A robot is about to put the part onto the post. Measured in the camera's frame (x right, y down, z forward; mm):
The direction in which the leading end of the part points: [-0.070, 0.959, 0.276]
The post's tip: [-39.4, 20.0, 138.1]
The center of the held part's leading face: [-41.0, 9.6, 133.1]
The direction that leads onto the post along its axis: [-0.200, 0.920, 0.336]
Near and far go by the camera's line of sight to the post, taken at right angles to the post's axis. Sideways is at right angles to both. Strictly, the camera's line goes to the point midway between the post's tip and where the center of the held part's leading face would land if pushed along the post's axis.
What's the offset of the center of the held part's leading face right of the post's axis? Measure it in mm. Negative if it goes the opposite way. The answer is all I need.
-4

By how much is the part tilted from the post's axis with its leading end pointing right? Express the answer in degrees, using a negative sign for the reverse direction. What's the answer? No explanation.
6

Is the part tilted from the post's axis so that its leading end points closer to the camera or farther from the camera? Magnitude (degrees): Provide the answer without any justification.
closer, 6°
